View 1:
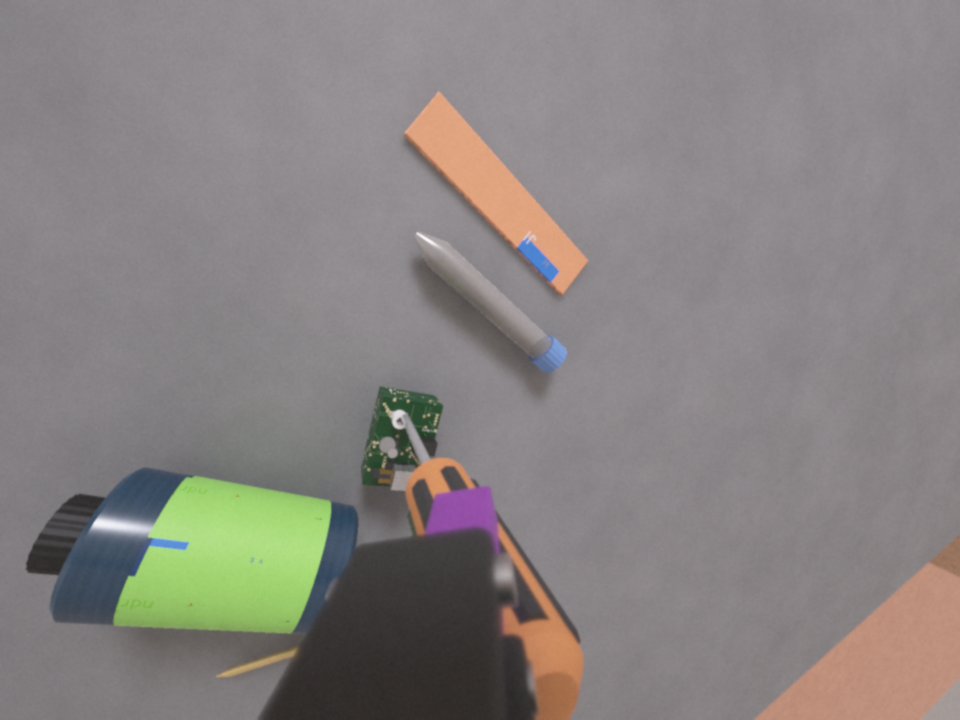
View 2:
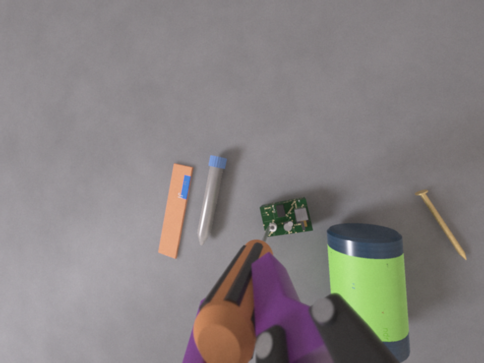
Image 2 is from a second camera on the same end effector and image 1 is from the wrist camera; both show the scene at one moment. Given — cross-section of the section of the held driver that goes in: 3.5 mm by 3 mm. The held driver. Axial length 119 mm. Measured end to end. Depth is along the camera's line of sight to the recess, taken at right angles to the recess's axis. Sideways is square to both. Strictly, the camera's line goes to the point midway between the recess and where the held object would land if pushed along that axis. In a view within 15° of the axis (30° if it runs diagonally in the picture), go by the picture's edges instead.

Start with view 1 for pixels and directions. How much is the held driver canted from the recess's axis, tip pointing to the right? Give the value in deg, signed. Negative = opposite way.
0
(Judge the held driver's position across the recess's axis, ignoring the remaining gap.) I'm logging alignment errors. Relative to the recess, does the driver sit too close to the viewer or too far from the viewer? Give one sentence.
It sits too close to the viewer.
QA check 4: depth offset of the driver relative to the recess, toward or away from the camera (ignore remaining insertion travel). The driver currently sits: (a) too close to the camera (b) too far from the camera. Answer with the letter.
a
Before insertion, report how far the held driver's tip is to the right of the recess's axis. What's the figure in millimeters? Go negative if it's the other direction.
+2
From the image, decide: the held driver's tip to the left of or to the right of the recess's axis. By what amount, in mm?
right, 2 mm
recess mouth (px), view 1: x=400, y=421
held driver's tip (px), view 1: x=405, y=417
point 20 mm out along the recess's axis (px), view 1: x=408, y=439
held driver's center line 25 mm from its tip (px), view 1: x=415, y=439
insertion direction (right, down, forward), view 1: [-0.34, -0.19, 0.92]
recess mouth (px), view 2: x=272, y=227
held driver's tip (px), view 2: x=269, y=227
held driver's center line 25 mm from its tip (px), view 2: x=265, y=236
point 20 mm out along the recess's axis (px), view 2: x=270, y=234
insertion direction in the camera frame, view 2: [0.25, -0.02, 0.97]
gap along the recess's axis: 1 mm
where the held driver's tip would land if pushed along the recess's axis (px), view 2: x=269, y=227
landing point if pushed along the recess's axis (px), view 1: x=404, y=416
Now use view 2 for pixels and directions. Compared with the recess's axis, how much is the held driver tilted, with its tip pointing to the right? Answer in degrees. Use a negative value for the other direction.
0
